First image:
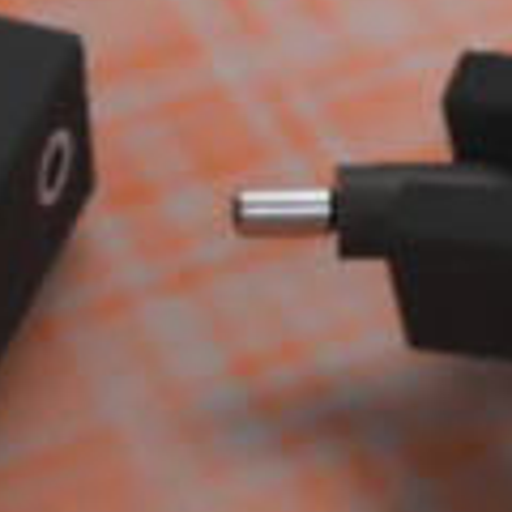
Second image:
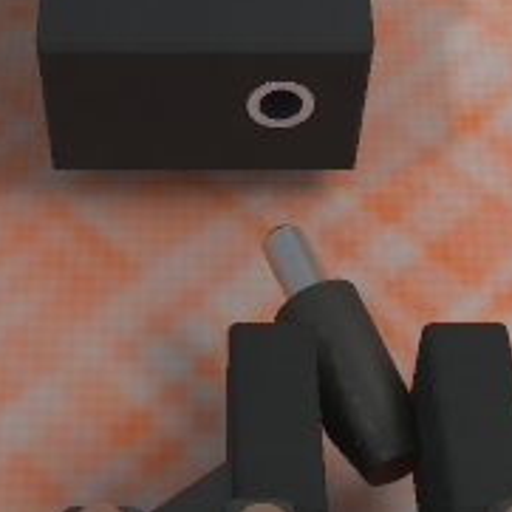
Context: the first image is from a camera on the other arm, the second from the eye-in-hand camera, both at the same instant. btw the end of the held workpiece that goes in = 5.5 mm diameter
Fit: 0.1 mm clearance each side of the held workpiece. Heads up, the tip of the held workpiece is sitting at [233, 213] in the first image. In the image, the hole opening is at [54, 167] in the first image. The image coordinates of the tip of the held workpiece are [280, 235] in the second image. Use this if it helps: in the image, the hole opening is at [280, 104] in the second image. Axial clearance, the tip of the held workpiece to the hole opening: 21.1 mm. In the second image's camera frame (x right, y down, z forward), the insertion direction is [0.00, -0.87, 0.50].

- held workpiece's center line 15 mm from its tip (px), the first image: [374, 211]
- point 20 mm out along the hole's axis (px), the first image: [226, 209]
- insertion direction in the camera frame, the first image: [-0.94, -0.22, 0.27]
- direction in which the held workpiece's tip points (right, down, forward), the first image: [-1.00, 0.01, 0.02]
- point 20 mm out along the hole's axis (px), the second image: [285, 230]
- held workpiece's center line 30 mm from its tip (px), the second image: [382, 443]
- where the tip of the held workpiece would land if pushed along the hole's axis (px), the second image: [275, 101]
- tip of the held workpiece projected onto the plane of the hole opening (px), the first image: [51, 168]
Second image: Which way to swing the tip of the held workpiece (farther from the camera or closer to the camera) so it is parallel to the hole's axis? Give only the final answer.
farther
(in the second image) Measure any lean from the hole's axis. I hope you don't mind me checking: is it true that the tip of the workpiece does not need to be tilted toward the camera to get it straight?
Yes
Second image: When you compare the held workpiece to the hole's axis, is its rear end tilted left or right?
right
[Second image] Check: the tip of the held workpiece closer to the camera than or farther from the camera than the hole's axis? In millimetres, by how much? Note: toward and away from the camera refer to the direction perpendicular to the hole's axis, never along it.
closer, 0.6 mm
